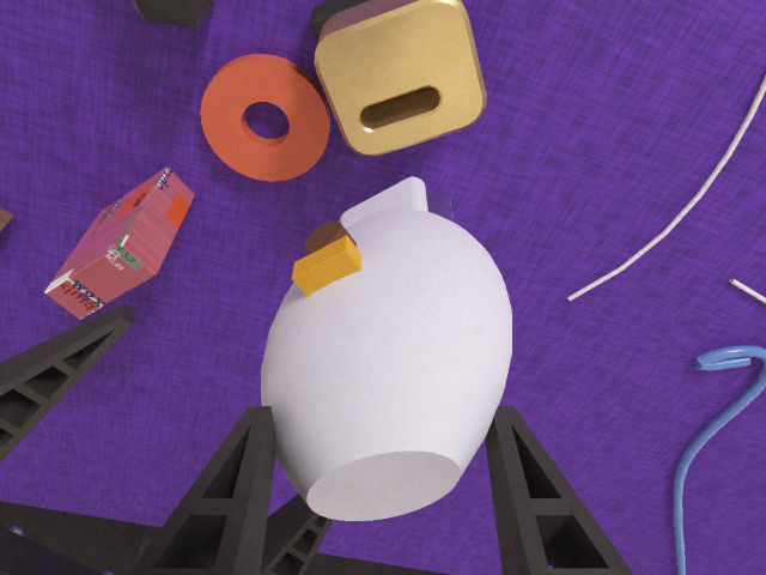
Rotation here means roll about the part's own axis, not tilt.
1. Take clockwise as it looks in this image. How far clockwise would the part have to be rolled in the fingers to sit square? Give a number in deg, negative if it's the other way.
31
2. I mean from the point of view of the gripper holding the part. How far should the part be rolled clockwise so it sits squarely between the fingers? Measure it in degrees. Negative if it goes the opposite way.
31
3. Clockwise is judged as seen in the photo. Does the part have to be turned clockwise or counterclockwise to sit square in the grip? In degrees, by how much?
Clockwise, 31°
